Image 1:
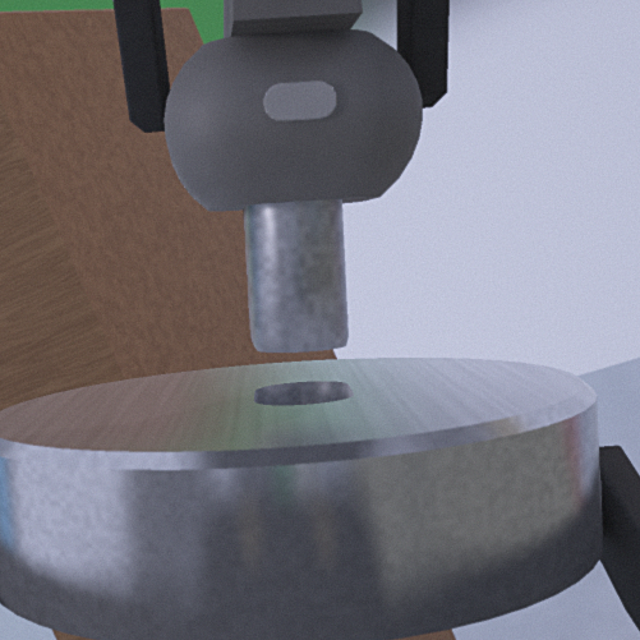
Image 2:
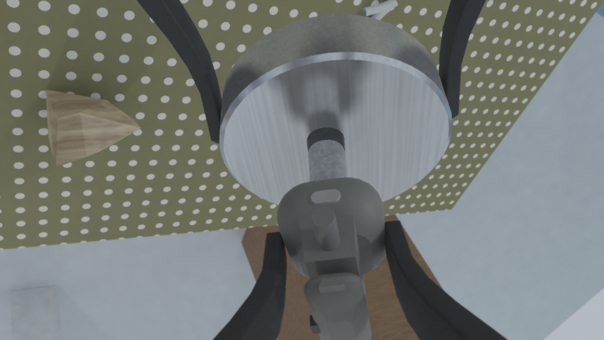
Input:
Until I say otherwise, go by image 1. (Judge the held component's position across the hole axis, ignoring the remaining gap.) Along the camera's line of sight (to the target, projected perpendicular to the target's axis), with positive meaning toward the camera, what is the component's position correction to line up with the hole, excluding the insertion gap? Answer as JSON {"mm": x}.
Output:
{"mm": -2}
